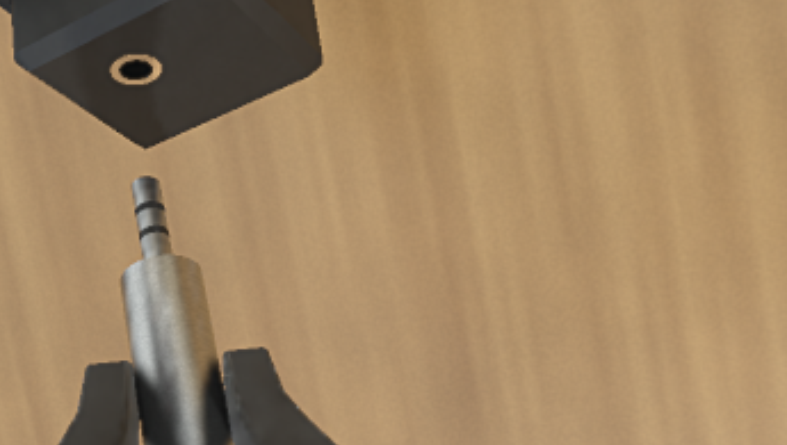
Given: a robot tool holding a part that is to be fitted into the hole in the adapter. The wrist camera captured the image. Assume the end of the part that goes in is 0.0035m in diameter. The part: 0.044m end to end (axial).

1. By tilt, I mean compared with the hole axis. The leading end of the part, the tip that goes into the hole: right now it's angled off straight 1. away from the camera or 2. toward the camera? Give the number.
1
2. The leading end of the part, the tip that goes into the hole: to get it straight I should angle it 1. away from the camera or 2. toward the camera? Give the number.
2
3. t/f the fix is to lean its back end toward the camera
false
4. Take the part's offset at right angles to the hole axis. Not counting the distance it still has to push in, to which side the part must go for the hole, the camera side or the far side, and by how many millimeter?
To the camera side, 10 mm.
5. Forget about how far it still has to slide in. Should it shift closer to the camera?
Yes
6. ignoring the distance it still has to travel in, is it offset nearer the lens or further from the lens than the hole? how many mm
further from the lens, 10 mm
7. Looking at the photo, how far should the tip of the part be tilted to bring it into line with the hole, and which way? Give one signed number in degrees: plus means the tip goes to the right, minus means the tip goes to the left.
3°
